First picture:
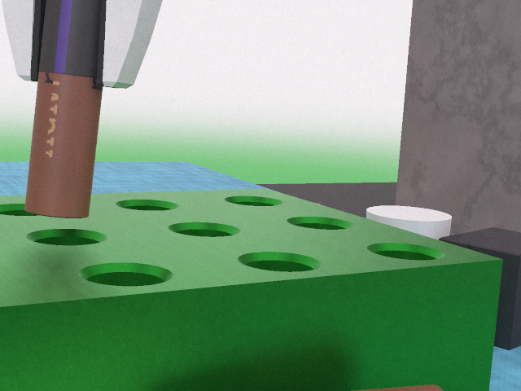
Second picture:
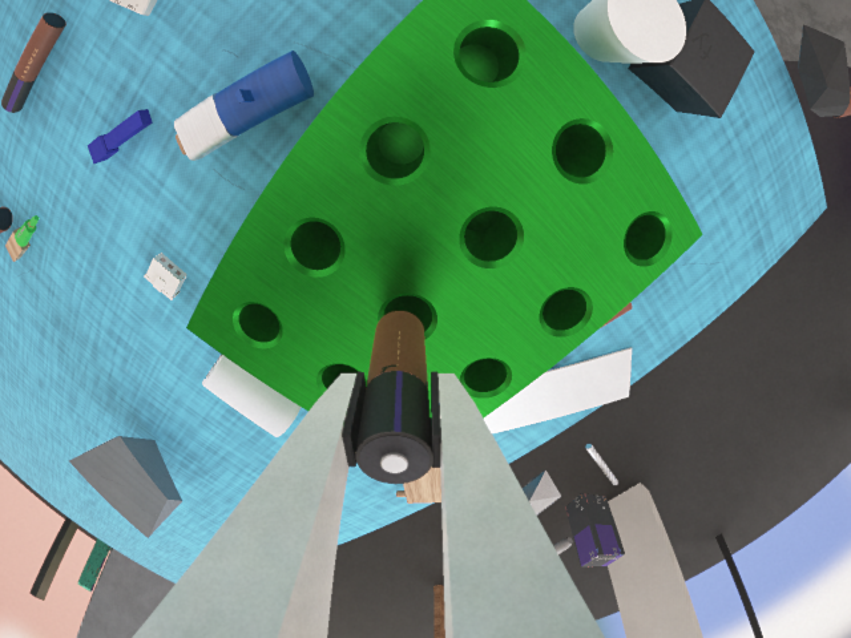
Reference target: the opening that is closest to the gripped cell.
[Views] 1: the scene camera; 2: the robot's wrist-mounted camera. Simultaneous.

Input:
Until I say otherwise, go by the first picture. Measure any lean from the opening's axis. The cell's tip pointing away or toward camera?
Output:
toward
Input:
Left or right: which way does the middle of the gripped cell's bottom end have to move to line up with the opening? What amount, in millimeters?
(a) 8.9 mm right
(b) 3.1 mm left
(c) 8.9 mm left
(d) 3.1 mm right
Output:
d
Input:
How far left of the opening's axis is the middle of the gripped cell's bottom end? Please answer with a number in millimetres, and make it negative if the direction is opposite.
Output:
3.1
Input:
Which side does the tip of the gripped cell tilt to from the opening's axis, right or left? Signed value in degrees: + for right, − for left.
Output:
-4.5
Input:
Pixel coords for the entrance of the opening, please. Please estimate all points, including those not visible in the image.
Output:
[67, 236]
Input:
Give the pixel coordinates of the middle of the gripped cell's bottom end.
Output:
[56, 214]
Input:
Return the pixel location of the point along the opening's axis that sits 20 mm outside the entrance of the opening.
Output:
[68, 168]
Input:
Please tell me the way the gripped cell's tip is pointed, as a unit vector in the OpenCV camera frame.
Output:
[-0.12, 0.99, 0.07]
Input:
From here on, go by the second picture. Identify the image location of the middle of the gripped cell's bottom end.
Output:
[399, 332]
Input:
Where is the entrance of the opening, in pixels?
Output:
[407, 319]
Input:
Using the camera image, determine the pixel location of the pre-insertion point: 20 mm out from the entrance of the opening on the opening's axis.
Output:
[405, 349]
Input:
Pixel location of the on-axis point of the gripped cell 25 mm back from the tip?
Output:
[398, 368]
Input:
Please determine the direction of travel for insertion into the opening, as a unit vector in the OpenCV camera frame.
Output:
[0.00, -0.52, 0.86]
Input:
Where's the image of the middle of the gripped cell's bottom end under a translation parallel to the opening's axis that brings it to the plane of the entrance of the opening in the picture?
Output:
[400, 323]
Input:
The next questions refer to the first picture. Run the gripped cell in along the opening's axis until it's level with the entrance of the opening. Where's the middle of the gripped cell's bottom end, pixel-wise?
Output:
[56, 236]
